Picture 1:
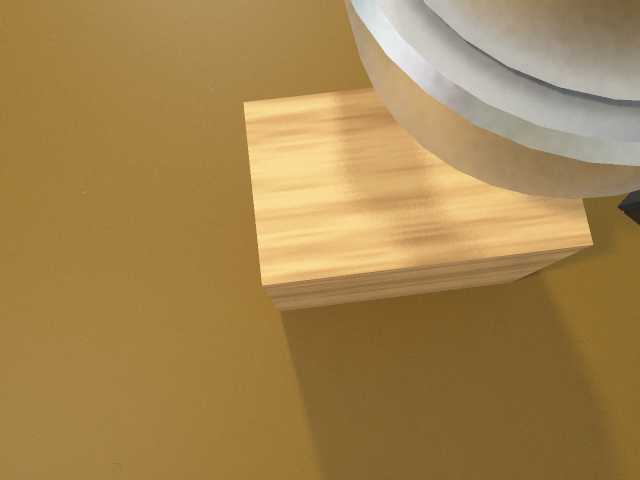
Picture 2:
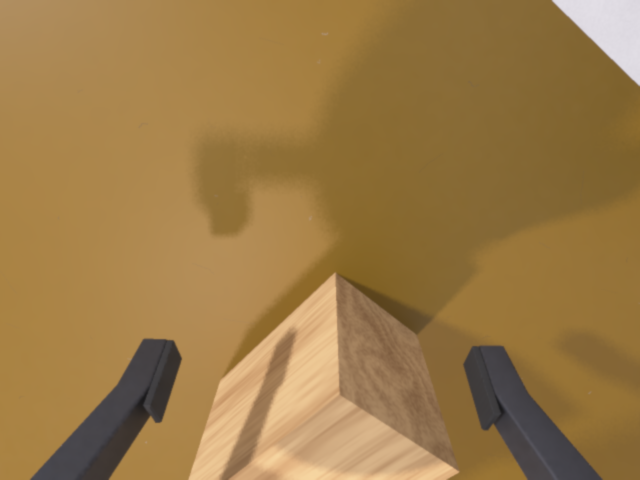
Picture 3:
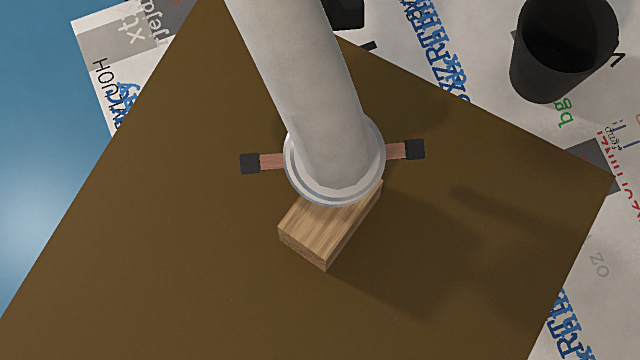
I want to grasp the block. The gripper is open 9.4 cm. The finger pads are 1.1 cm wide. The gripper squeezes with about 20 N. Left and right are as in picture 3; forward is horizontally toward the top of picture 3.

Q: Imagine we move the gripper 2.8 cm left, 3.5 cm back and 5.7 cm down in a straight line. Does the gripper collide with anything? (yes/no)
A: yes
